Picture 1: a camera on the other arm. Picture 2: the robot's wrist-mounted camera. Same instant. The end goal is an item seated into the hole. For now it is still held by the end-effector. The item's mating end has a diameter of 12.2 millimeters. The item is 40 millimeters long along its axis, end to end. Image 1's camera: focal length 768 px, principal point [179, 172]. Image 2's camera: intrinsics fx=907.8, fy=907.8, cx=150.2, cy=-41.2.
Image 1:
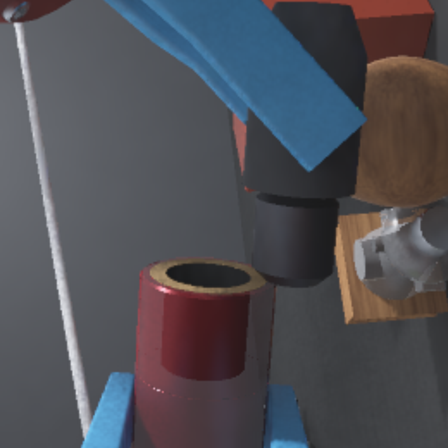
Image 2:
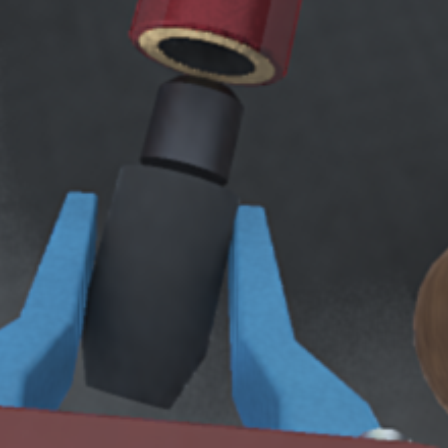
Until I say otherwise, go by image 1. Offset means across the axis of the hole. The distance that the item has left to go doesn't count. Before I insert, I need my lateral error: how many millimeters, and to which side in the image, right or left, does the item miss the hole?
12.4 mm, right
